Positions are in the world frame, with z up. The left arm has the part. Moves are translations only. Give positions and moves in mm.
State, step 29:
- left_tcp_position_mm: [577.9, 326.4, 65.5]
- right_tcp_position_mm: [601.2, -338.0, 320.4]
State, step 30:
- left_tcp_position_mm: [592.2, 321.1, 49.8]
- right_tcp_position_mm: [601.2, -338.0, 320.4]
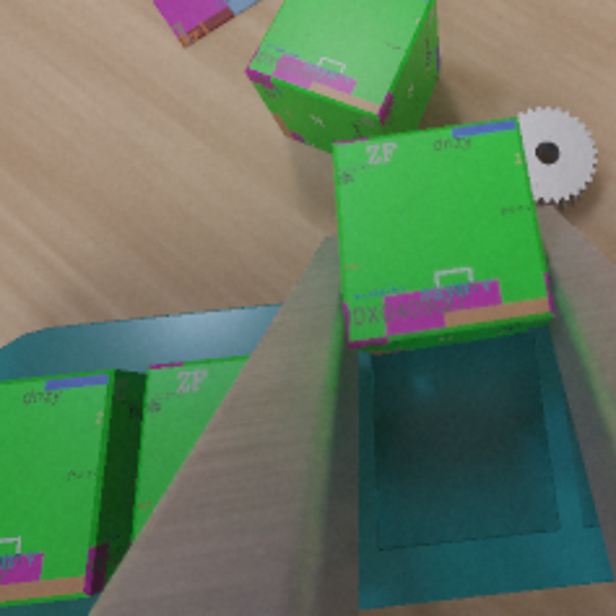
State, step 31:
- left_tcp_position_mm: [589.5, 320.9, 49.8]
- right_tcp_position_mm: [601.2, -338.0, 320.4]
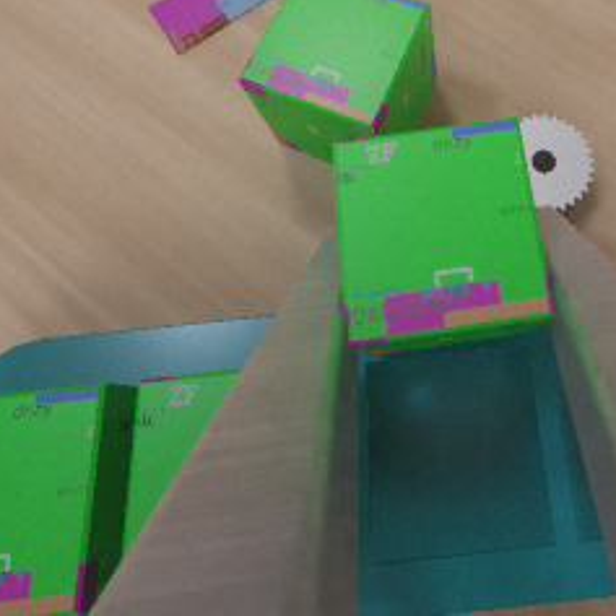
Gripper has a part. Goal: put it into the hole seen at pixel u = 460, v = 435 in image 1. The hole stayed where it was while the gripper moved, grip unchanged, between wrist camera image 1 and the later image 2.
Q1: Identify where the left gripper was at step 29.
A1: [577.9, 326.4, 65.5]
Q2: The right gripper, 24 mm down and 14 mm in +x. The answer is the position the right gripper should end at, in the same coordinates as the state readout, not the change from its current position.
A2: [615.2, -338.0, 296.4]
